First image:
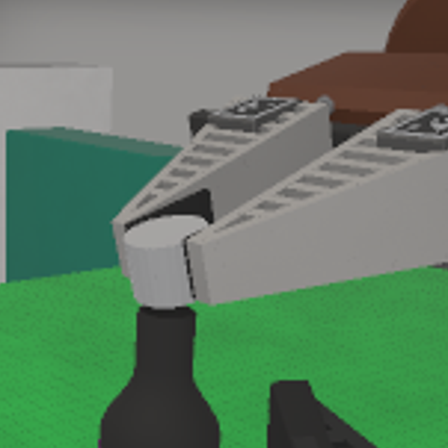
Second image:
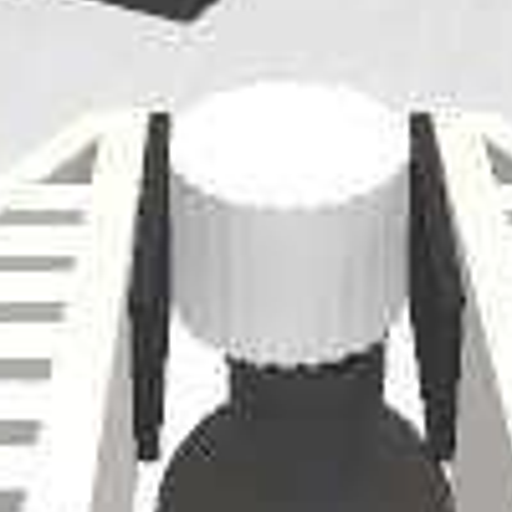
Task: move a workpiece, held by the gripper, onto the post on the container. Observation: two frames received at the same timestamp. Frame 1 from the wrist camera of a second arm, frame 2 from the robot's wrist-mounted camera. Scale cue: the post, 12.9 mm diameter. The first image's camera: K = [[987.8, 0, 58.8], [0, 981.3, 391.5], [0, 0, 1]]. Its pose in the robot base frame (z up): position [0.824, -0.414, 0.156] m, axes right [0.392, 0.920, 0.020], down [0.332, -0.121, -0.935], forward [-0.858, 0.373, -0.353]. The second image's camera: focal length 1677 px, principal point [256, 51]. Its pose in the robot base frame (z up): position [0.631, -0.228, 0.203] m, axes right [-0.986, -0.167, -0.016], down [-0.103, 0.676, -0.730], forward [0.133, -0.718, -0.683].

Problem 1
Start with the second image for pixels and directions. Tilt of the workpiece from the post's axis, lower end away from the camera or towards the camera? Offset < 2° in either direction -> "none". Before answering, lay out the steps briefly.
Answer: Lower end at [289, 293]
10 mm back along its center line: [288, 182]
If it were straight, that would be at [288, 206]
The difference has a component of 27.1 px away from the camera
At about 10.18 px/mm, that's 27.1 / 10.18 = 2.7 mm
Its tail end leans asin(2.7 / 10) = 16° that way, so its lower end points towards the camera
So: Towards
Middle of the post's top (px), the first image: [166, 310]
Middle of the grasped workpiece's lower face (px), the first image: [175, 289]
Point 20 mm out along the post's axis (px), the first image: [172, 219]
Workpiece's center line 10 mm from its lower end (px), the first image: [167, 246]
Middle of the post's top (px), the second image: [306, 325]
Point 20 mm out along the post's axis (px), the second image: [307, 150]
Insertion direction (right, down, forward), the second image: [0.02, 0.73, 0.68]
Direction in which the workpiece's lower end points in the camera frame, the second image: [0.02, 0.89, 0.46]
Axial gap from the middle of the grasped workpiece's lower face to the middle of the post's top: 5.0 mm
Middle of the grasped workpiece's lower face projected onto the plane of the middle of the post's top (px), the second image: [289, 333]
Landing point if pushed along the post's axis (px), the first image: [173, 311]

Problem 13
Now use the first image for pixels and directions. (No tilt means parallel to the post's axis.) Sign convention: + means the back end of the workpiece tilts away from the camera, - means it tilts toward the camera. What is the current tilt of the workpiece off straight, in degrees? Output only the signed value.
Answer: -10

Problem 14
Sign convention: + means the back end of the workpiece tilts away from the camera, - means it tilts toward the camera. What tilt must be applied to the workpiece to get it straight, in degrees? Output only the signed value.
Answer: +10
